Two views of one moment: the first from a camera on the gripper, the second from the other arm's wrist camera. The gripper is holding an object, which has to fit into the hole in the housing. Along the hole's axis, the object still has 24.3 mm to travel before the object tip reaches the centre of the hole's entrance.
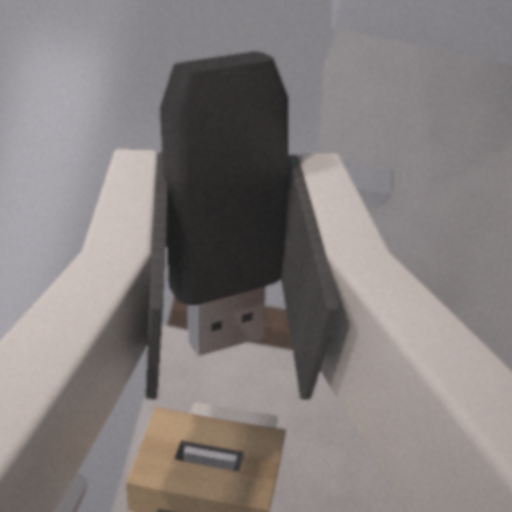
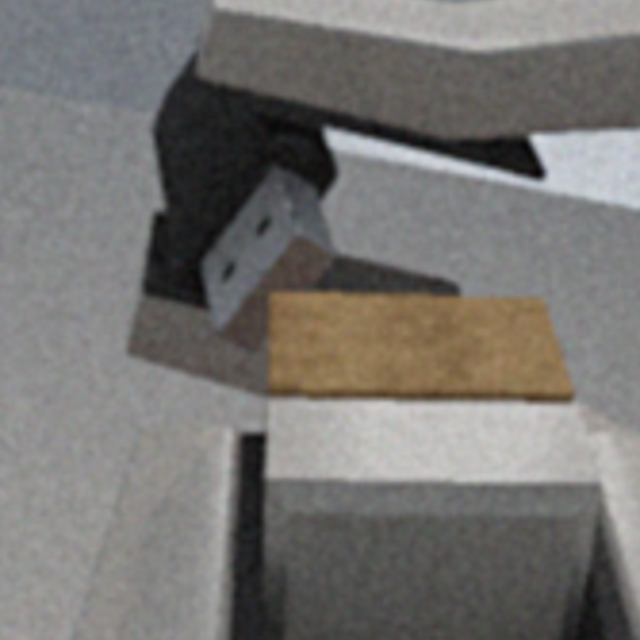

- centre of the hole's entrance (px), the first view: [209, 455]
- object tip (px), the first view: [226, 340]
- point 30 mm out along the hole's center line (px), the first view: [219, 357]
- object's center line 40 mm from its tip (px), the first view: [225, 119]
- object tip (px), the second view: [276, 294]
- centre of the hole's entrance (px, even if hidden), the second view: [395, 457]
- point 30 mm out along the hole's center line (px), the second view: [374, 271]
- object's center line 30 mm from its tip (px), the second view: [233, 139]
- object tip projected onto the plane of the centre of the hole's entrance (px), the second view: [274, 449]
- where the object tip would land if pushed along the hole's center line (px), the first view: [217, 419]
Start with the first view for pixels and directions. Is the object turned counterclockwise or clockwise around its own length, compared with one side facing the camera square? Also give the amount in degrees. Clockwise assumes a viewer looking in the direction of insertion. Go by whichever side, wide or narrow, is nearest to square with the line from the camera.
counterclockwise, 24 deg
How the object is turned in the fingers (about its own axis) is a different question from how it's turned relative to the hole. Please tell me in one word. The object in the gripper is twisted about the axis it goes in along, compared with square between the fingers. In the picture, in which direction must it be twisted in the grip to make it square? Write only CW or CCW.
CW
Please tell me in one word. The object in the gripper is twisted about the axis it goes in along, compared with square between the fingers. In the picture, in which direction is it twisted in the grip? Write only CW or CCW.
CCW
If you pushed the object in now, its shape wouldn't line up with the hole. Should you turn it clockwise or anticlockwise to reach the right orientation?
Turn it clockwise.
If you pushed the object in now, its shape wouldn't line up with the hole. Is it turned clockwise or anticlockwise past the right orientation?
It's turned anticlockwise past it.
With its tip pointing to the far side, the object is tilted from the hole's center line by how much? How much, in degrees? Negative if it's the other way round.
-9
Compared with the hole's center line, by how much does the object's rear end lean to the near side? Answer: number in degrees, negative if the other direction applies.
-9
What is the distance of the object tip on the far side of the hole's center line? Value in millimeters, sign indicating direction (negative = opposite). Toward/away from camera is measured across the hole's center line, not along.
+8.6
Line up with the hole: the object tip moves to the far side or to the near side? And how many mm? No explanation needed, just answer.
near side, 8.6 mm
